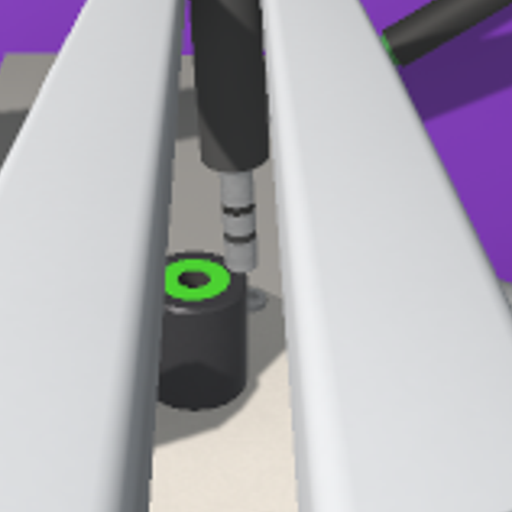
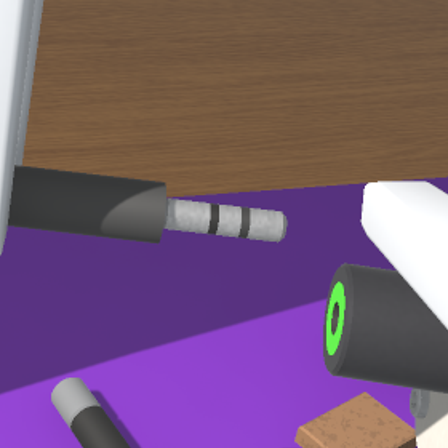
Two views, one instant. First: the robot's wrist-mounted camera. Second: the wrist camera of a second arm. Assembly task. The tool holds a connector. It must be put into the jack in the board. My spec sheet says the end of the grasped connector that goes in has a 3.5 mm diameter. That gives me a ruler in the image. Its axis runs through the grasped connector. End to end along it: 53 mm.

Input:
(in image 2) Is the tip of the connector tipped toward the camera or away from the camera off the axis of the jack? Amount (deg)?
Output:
away, 3°

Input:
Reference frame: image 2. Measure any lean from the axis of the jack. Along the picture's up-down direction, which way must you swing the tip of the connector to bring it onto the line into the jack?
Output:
Downward

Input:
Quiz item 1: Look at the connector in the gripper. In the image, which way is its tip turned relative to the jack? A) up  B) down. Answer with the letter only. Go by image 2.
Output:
A

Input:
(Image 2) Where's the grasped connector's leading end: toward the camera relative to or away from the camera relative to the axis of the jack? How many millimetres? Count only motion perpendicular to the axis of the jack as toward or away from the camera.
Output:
away, 0.1 mm

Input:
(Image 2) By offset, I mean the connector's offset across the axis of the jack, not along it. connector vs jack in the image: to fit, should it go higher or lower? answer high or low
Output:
low

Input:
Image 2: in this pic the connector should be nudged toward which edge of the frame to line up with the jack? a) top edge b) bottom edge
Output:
b
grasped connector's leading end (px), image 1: [242, 267]
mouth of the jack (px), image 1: [193, 279]
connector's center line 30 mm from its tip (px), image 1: [226, 12]
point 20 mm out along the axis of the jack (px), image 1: [191, 128]
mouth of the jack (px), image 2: [335, 318]
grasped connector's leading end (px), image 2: [284, 227]
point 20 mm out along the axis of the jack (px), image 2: [157, 291]
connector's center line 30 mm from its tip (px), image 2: [22, 196]
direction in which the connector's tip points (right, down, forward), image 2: [0.99, 0.11, -0.05]
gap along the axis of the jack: 6.8 mm
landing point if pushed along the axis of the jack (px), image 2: [345, 236]
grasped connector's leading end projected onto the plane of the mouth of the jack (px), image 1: [241, 317]

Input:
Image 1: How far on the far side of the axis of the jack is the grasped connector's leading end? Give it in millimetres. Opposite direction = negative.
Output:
-7.6

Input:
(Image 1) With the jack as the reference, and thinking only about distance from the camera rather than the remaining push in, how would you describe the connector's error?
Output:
Closer to the camera than the target
